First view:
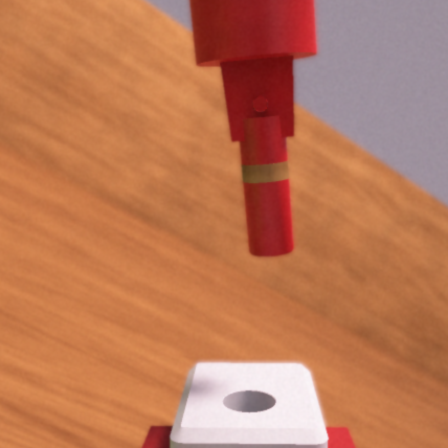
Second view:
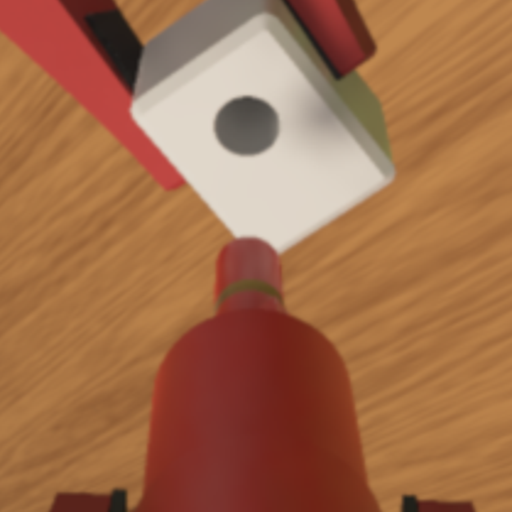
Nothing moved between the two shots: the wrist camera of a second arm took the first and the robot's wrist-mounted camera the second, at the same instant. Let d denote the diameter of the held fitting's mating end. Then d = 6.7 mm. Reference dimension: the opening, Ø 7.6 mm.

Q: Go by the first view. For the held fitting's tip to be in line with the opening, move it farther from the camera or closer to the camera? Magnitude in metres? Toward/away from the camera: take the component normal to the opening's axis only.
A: Closer, 0.0047 m

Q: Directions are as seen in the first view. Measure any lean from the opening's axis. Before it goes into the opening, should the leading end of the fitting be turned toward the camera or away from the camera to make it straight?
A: toward

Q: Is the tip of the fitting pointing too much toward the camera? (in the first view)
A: No
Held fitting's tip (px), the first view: (271, 251)
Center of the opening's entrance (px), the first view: (249, 400)
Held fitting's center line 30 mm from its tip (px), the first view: (254, 36)
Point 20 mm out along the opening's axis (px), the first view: (249, 264)
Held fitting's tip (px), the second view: (248, 265)
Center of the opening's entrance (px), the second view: (247, 126)
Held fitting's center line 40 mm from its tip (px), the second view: (255, 490)
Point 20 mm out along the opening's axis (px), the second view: (245, 211)
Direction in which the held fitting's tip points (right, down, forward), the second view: [-0.03, -0.30, 0.95]
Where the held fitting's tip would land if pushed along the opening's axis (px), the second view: (249, 170)
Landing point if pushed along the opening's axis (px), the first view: (270, 387)
